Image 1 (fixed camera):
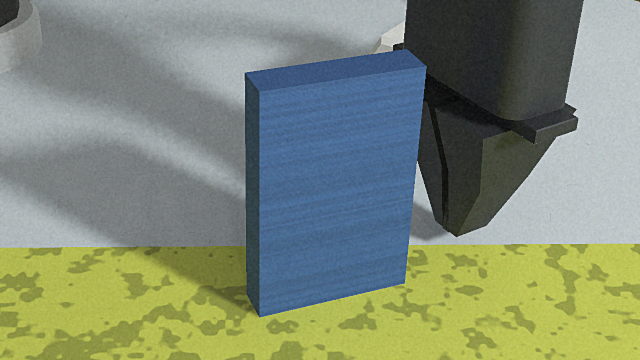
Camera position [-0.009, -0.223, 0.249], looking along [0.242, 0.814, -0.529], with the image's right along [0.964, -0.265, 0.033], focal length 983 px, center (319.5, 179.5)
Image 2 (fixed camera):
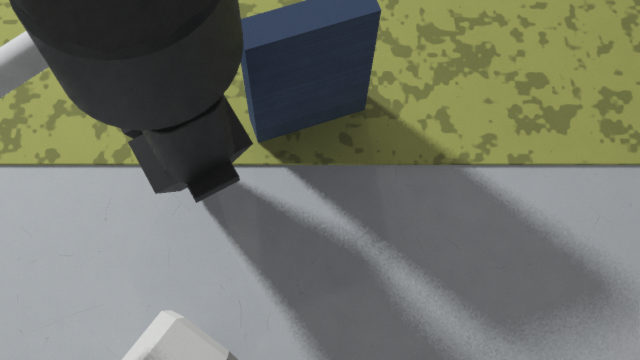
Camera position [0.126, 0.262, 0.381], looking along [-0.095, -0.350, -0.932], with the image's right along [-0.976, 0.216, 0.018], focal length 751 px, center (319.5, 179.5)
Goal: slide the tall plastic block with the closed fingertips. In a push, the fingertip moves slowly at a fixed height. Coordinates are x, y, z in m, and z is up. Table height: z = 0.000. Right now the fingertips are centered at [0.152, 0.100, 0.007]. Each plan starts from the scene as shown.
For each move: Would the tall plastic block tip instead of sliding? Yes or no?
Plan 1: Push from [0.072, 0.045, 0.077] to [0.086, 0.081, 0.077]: Yes
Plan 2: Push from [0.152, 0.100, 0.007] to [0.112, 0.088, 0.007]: No
